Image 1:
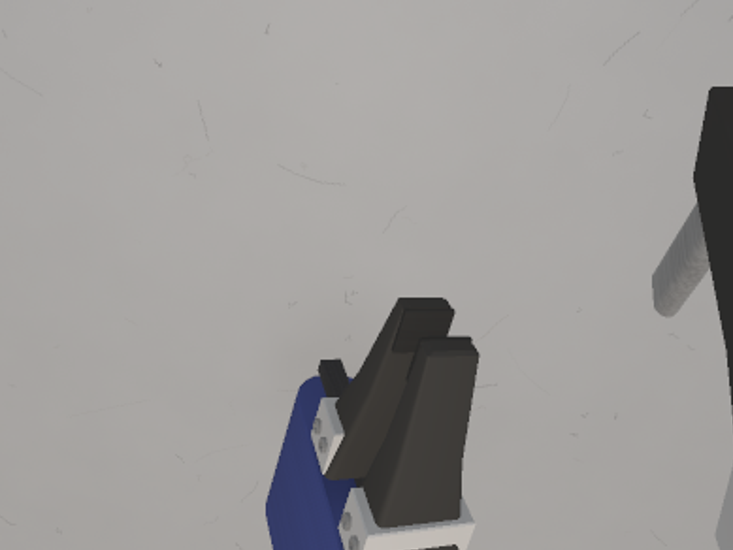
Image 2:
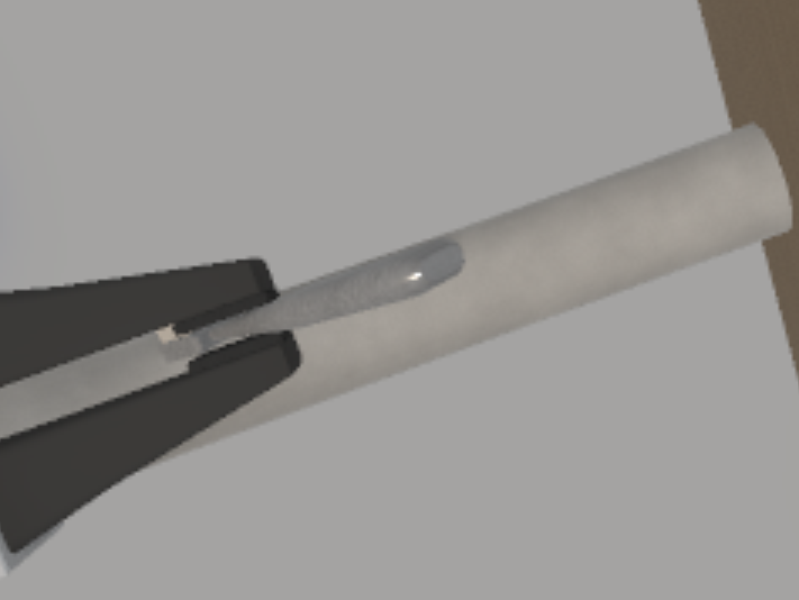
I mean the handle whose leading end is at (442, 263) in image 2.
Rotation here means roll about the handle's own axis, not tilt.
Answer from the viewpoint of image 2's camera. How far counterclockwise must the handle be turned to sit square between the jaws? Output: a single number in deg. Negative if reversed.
-7
